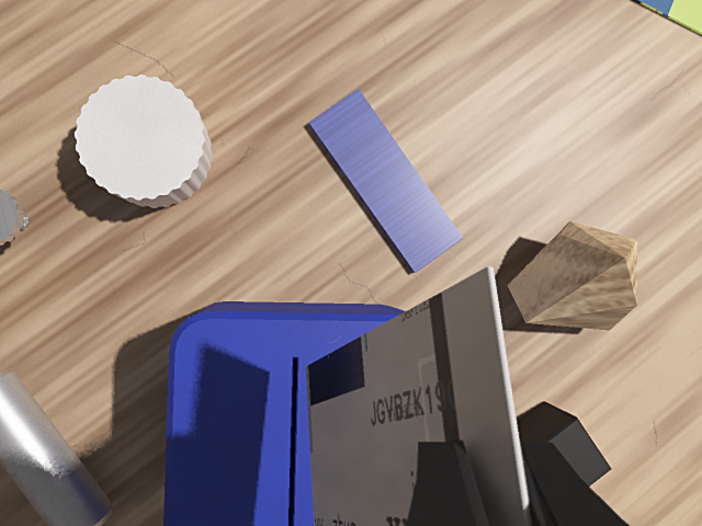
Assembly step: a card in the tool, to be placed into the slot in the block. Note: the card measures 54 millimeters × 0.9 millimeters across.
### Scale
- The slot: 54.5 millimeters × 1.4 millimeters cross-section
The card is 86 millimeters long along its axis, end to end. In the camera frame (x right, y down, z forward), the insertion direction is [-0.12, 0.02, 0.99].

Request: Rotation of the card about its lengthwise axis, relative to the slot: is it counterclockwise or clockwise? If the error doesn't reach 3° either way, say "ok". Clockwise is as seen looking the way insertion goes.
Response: ok

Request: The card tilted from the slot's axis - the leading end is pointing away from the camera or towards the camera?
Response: away

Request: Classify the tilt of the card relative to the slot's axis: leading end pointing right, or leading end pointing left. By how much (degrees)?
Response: left, 17°

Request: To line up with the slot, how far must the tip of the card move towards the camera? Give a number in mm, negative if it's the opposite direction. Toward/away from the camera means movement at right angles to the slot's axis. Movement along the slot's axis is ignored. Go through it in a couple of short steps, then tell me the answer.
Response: Leading end at [313, 478], slot at [292, 453]
Gap along the axis ≈ 28.3 mm
Pushed straight in, it lands at [306, 446]
Its miss has a component of 4.7 px towards the camera
Scale that way ≈ 3.51 px/mm
Offset = 4.7 / 3.51 = 1.3 mm
Answer: -1.3
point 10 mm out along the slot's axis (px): [294, 464]
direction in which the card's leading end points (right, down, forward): [-0.35, 0.32, 0.88]
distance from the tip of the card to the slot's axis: 4.4 mm
